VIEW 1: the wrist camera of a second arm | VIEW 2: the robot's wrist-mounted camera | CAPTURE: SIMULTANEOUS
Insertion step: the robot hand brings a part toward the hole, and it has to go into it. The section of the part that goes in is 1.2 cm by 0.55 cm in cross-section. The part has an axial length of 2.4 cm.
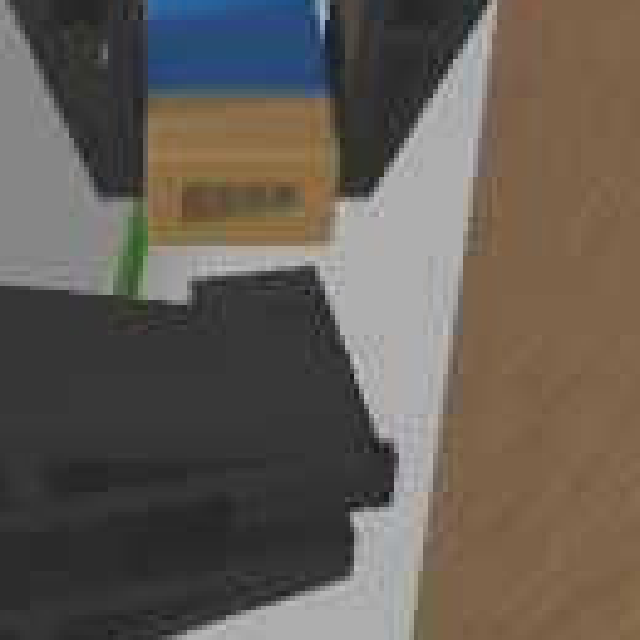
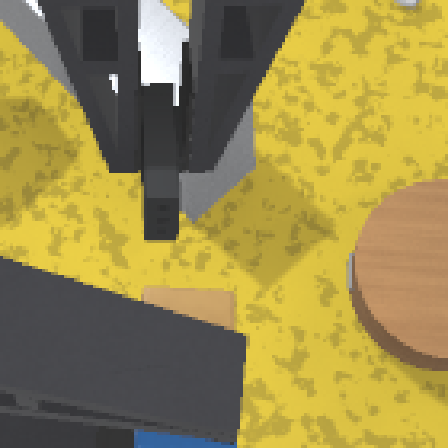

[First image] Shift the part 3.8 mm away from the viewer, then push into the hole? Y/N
No. Tilt the part's rear end 9 degrees to the left and 4 degrees away from the viewer, pivoting on its leading end. Then make that move, and slide it straight in.

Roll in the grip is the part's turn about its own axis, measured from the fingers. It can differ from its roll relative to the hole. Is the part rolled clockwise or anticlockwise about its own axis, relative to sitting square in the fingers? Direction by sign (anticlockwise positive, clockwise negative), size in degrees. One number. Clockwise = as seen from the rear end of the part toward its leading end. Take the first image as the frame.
0

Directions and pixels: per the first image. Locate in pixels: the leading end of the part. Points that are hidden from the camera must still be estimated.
(251, 291)

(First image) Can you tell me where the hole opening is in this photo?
(241, 204)

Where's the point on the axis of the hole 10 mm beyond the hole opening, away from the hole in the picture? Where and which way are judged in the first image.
(246, 276)

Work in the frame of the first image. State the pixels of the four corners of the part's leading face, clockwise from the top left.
(188, 276), (316, 262), (312, 305), (187, 320)

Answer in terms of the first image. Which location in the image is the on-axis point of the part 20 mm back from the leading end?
(302, 458)

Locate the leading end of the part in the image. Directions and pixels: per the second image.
(162, 220)

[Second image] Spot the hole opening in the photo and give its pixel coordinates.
(184, 314)

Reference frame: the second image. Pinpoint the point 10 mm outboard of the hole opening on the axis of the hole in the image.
(186, 252)

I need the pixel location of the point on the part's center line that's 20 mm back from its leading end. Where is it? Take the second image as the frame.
(156, 126)

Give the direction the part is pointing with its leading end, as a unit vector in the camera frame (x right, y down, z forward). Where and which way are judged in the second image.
[0.00, 0.72, -0.69]

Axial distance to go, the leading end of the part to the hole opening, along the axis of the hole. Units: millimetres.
15.4 mm

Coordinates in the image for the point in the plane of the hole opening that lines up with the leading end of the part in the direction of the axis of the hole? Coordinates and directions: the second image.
(159, 312)

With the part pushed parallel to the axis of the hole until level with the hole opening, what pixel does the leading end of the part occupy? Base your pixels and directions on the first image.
(243, 177)

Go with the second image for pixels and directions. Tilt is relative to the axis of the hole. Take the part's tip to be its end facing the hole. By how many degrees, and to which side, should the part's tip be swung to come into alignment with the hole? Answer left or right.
5 degrees, left

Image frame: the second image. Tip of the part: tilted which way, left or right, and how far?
5° to the right
